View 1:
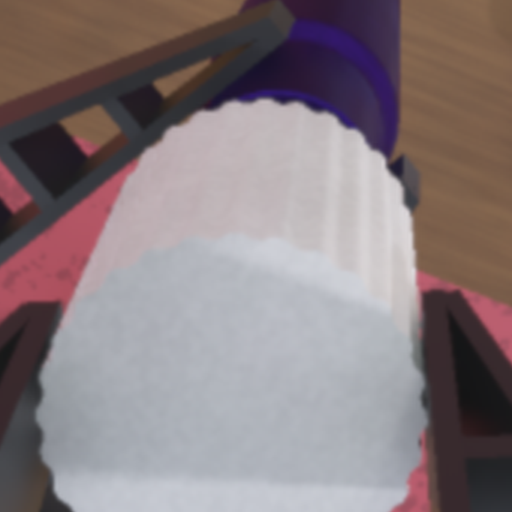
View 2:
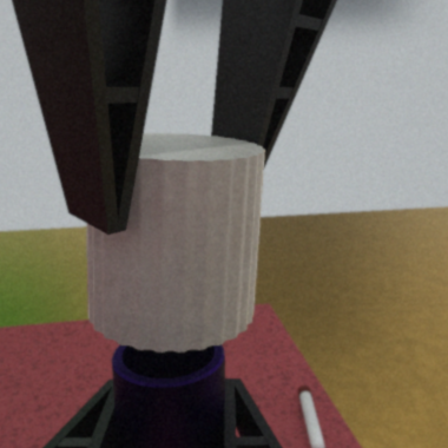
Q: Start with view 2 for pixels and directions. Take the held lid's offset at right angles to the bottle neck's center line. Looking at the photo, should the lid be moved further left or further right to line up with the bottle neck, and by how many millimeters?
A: Further left, 1 mm
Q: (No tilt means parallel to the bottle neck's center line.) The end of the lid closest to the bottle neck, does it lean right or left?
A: It leans left.
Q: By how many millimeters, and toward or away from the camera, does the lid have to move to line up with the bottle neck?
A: 2 mm away from the camera.
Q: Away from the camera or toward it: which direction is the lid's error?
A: Toward the camera.
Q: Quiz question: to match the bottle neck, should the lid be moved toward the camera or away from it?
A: Away from it
